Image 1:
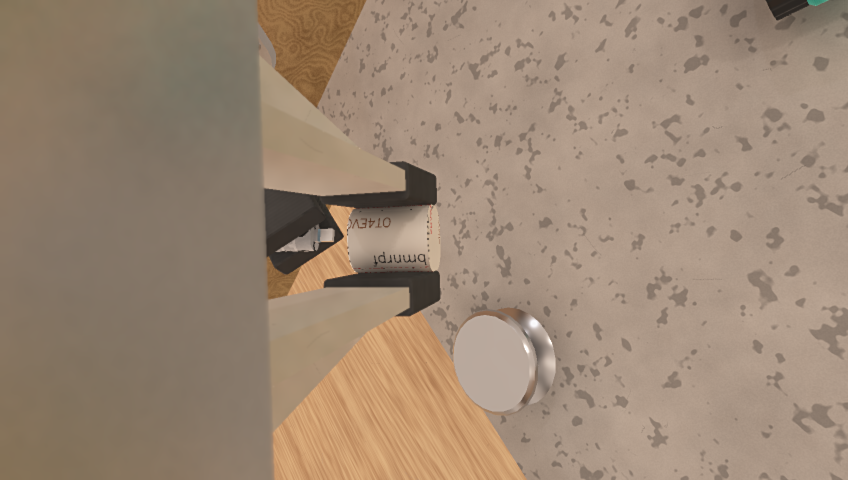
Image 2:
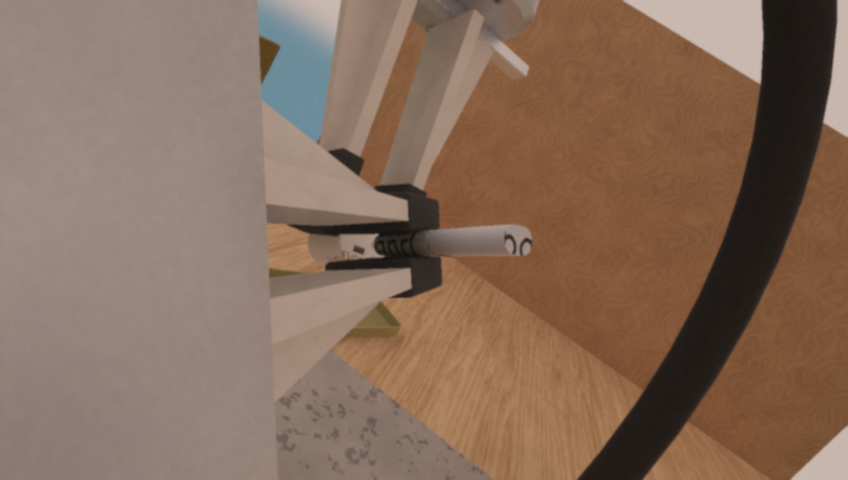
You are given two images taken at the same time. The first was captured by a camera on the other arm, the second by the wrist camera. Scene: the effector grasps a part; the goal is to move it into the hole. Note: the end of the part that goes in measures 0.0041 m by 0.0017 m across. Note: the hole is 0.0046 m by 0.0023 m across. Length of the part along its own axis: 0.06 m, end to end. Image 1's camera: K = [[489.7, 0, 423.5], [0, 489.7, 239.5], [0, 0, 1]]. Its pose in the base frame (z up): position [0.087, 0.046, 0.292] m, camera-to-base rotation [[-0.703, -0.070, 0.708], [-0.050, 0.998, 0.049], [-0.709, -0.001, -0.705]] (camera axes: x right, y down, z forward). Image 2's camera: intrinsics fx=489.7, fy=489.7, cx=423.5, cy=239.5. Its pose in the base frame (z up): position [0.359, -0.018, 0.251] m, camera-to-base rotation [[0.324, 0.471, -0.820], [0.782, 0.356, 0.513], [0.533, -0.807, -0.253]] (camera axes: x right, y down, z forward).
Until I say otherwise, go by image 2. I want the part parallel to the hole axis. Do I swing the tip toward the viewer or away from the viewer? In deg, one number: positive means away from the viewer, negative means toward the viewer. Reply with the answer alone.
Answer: 0

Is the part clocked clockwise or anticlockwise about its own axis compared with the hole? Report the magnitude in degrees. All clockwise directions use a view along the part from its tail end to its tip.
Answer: Anticlockwise, 13°

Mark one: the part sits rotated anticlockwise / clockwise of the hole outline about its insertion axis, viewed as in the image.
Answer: anticlockwise

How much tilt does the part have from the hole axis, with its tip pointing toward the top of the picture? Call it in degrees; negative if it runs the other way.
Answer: 0

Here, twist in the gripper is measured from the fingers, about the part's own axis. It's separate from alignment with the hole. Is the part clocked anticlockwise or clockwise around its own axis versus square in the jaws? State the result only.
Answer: Clockwise
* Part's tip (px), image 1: [333, 235]
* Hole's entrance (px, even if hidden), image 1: [365, 236]
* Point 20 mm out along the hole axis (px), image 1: [308, 238]
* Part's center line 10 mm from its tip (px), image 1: [304, 236]
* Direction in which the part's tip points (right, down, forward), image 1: [0.98, -0.03, -0.19]
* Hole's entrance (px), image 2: [359, 249]
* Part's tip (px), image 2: [375, 245]
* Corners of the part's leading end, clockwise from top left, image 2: [370, 242], [380, 243], [380, 248], [370, 247]
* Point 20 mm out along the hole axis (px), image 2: [392, 248]
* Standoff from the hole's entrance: 10.7 mm
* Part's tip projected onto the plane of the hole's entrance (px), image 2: [358, 246]
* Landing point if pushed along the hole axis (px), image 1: [364, 234]
